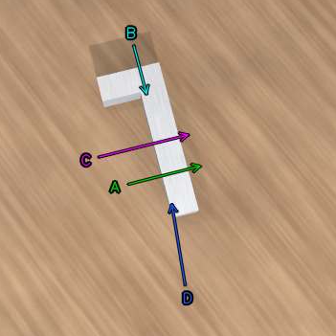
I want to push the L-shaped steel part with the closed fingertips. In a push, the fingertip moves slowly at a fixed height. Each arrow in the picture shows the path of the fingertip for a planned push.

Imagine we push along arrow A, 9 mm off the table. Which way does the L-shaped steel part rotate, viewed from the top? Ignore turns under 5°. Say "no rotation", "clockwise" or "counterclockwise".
counterclockwise
